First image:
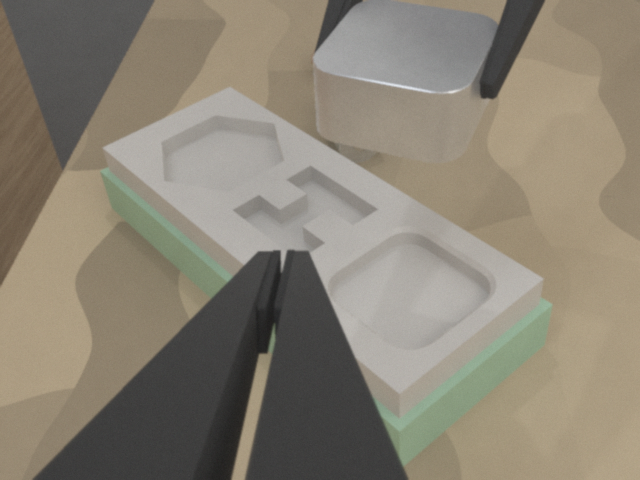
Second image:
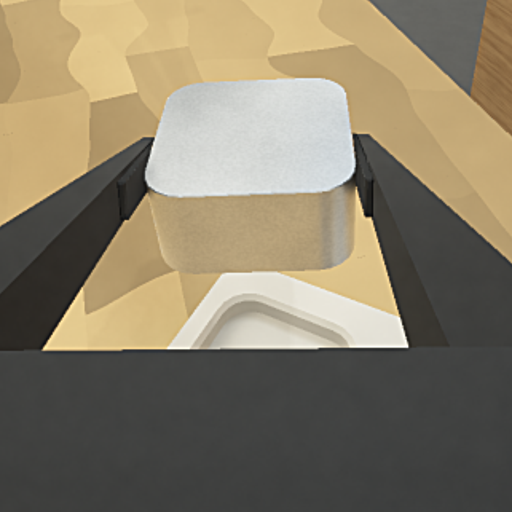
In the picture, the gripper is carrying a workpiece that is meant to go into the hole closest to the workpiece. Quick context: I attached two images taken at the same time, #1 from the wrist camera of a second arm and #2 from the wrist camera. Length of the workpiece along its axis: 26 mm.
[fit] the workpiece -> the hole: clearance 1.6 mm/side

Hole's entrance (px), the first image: (408, 282)
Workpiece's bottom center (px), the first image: (405, 110)
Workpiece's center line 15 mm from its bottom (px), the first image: (406, 71)
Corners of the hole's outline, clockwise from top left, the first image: (316, 282), (407, 221), (503, 283), (409, 355)
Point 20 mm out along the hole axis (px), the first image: (409, 246)
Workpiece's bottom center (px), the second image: (260, 204)
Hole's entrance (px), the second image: (264, 368)
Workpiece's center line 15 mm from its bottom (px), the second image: (256, 162)
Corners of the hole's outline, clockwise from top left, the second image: (236, 289), (360, 338), (299, 470), (158, 401)
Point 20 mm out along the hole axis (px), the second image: (261, 334)
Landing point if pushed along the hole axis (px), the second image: (271, 372)
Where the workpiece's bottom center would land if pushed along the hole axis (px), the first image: (403, 278)

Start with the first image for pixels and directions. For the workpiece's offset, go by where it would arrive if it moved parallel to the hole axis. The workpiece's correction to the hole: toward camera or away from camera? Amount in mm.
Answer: Toward camera, 2.3 mm.

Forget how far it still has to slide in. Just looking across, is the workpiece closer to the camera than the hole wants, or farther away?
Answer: farther away

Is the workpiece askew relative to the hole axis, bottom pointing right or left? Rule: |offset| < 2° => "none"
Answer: none

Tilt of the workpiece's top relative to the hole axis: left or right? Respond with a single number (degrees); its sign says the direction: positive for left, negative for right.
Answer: -1

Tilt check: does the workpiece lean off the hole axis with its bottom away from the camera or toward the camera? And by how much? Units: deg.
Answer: Away, 1°

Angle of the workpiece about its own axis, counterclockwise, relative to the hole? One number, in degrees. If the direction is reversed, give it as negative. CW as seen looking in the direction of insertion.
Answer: 26

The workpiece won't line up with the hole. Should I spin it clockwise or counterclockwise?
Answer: Spin it 26° clockwise.

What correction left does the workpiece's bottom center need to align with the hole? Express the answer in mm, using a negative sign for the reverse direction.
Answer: -2.0
